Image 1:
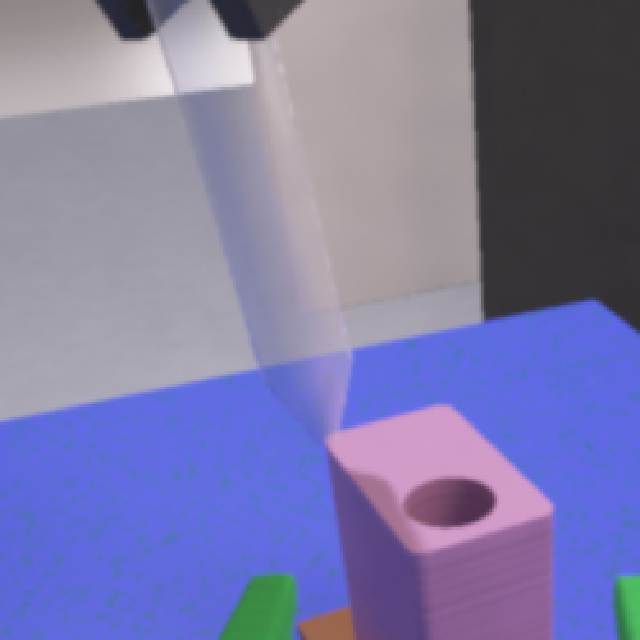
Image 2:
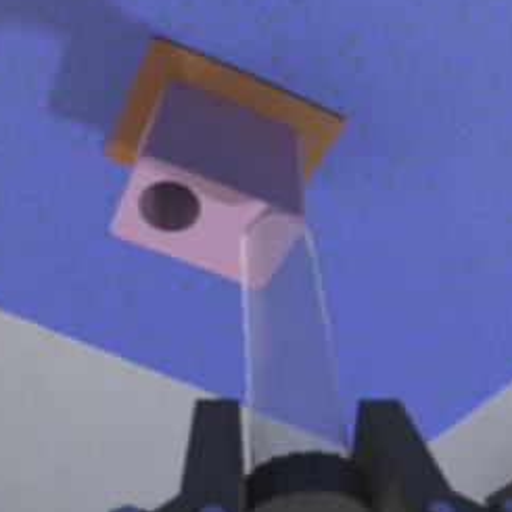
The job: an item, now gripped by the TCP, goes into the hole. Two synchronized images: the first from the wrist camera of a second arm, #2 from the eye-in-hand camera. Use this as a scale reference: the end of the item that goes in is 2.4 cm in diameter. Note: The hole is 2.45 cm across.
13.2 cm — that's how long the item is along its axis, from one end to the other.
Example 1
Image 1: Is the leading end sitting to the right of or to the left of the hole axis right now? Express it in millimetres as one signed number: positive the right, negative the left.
-30.8

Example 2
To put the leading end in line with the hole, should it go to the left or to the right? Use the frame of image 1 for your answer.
right

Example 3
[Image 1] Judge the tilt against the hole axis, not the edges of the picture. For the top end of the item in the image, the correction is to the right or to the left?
right

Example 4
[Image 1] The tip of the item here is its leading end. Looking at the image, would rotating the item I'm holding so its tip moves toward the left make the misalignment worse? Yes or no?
No

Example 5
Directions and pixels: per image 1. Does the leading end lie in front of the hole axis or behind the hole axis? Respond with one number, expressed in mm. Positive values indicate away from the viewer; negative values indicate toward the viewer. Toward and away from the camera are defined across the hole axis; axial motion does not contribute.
24.8

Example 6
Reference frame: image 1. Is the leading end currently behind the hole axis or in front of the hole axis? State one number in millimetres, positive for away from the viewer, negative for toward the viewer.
24.8
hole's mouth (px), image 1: x=449, y=501
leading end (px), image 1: x=326, y=439
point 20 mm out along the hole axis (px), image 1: x=445, y=434
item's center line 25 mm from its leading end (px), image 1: x=303, y=355
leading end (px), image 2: x=271, y=211
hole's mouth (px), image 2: x=169, y=207
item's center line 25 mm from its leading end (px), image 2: x=276, y=249
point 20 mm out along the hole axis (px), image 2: x=162, y=238
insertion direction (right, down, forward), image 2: [0.07, -0.79, 0.61]
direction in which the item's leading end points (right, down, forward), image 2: [0.00, -0.75, 0.67]
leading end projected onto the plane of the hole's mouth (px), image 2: x=272, y=199
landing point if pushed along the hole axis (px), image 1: x=330, y=465
